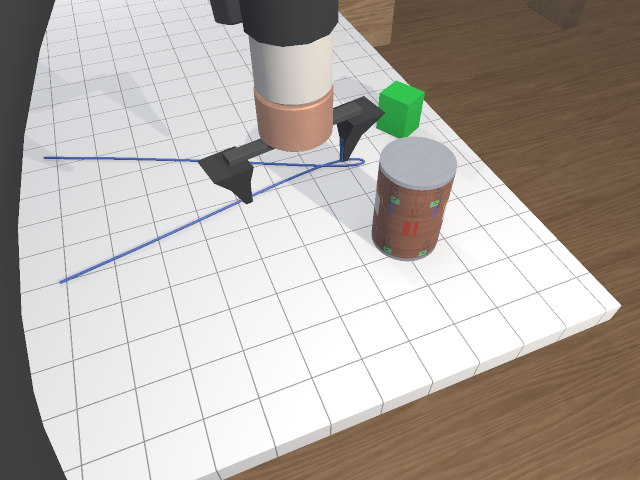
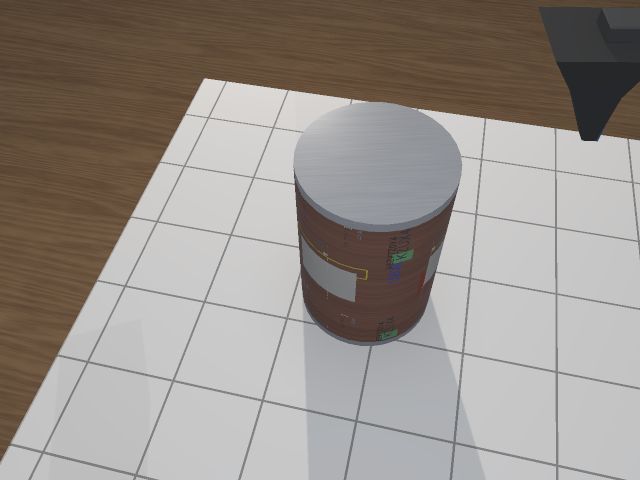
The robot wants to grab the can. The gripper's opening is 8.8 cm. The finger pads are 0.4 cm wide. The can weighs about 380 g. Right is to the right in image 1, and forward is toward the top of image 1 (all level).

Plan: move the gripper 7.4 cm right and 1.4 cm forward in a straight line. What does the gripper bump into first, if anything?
Nothing
